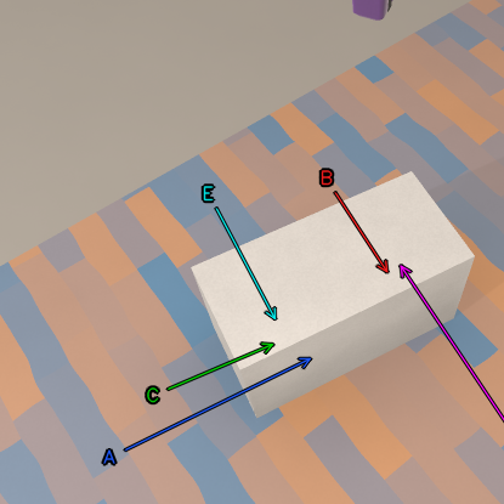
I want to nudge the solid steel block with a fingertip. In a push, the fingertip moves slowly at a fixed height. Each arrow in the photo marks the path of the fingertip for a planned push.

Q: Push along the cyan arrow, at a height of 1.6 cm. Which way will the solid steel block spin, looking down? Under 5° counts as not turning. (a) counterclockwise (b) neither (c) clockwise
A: a
